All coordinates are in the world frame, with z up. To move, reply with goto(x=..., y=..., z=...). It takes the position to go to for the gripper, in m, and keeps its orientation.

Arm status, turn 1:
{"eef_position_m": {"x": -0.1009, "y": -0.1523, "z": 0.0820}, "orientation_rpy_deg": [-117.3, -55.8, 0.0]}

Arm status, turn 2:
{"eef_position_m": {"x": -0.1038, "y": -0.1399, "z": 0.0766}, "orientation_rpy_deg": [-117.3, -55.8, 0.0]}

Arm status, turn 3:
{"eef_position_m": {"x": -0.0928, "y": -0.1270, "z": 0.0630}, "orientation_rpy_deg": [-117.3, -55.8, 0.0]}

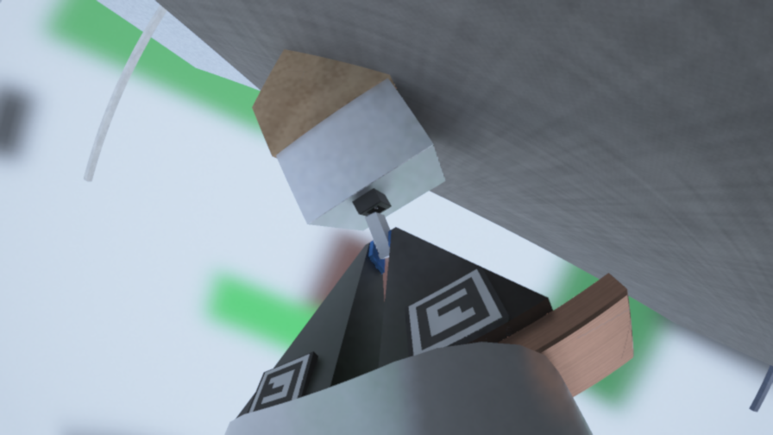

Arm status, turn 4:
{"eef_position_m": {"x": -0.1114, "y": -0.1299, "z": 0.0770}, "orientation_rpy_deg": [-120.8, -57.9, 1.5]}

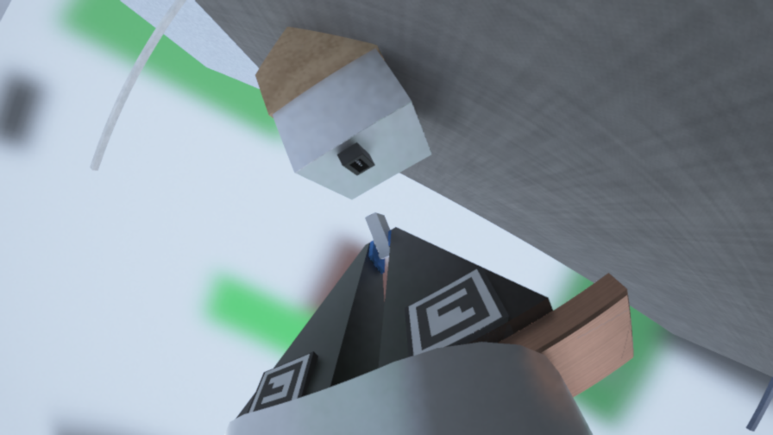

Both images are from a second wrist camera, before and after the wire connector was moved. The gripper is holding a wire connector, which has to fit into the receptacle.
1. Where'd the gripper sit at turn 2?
{"x": -0.1038, "y": -0.1399, "z": 0.0766}
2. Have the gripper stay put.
goto(x=-0.1114, y=-0.1299, z=0.0770)
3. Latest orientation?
[-120.8, -57.9, 1.5]
